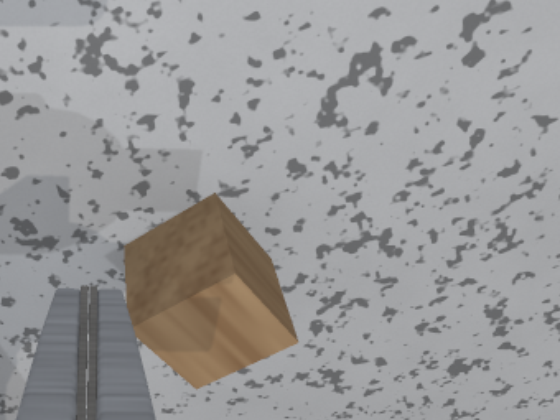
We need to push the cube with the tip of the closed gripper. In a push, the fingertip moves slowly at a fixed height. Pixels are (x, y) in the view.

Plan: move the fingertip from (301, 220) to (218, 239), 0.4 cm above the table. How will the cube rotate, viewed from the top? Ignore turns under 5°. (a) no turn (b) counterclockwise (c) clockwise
b

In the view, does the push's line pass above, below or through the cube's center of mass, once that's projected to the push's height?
Above it

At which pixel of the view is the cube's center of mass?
(205, 291)

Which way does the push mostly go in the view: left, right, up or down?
left
